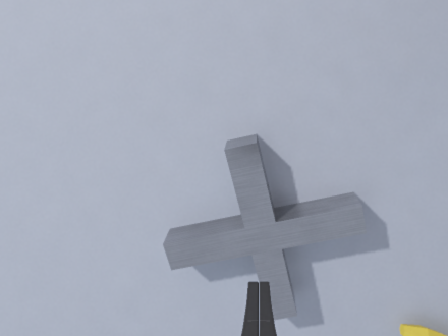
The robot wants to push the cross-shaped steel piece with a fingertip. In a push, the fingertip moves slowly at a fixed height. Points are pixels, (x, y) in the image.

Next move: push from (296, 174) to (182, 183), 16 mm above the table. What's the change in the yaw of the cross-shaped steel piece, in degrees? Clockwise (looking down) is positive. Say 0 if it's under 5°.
-41
